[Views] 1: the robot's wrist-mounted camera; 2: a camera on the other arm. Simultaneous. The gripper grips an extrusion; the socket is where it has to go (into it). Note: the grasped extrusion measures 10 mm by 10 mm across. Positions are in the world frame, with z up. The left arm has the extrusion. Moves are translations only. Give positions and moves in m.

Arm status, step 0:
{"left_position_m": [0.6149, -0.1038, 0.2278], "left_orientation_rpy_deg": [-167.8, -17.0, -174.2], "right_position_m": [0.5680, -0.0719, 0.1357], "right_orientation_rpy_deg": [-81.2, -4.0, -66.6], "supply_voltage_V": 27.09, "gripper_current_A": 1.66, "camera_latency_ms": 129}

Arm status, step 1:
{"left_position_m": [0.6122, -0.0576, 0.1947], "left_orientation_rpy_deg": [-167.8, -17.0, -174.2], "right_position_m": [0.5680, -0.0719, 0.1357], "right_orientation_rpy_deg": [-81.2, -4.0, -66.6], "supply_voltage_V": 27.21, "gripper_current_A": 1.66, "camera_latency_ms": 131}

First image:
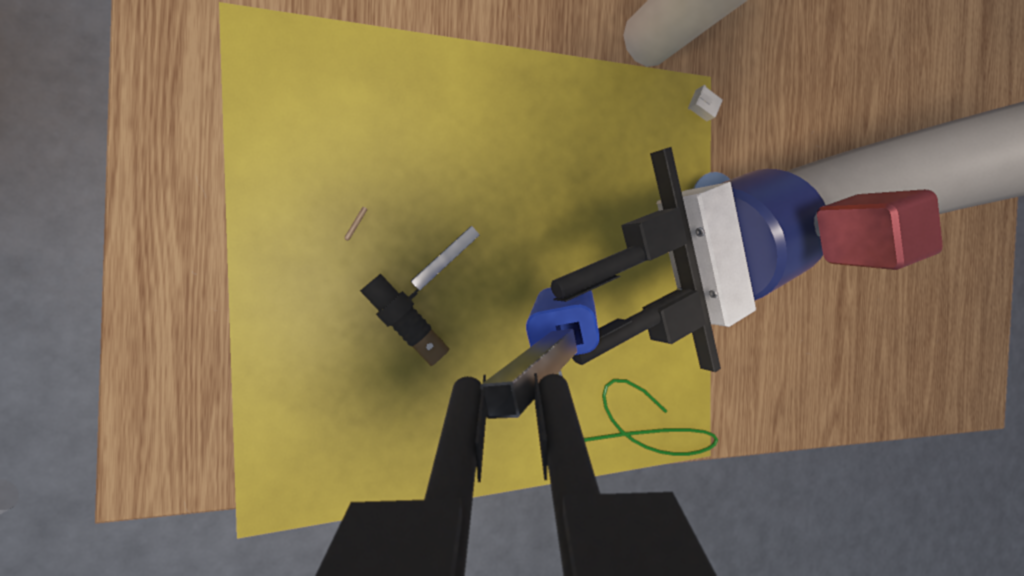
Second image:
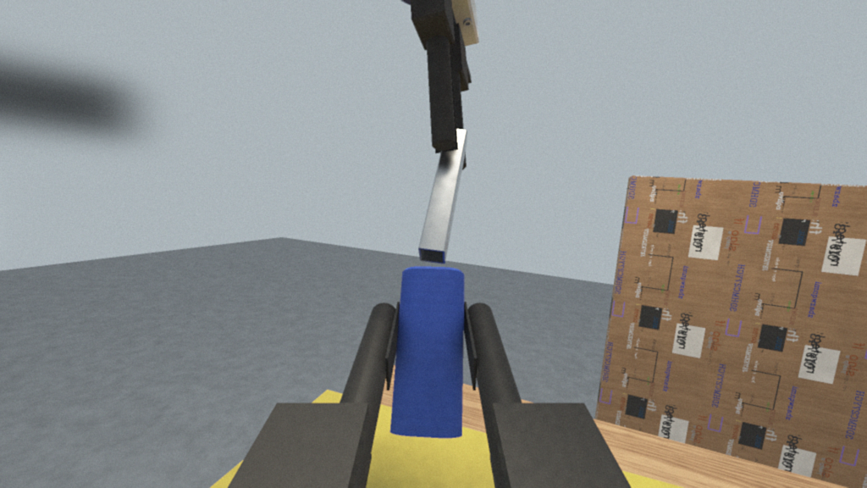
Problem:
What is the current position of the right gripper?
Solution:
[0.5680, -0.0719, 0.1357]
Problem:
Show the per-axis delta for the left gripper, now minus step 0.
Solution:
[-0.0027, 0.0462, -0.0331]
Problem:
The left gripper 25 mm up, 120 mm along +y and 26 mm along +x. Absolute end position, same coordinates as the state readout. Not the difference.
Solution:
[0.6382, 0.0624, 0.2197]
